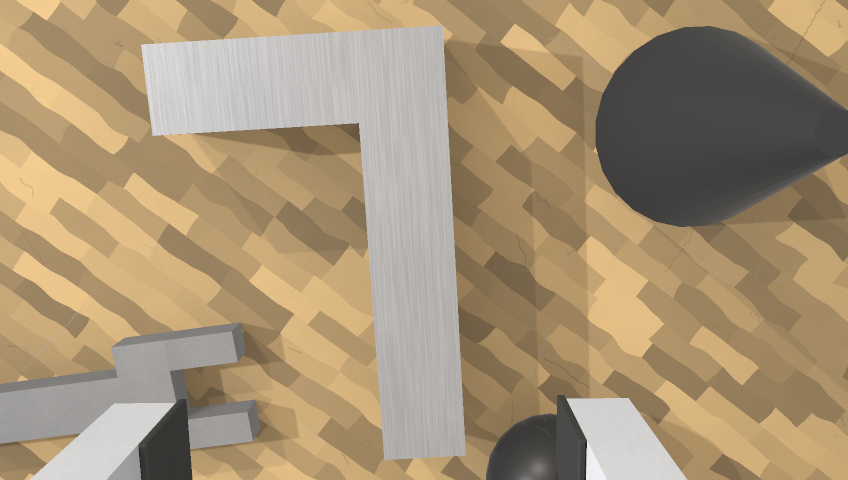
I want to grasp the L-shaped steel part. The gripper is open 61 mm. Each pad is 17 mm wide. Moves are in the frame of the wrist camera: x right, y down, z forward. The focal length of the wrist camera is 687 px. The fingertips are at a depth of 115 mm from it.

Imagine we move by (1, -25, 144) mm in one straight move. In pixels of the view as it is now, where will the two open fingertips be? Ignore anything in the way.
(322, 265) and (484, 263)

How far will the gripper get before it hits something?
About 140 mm
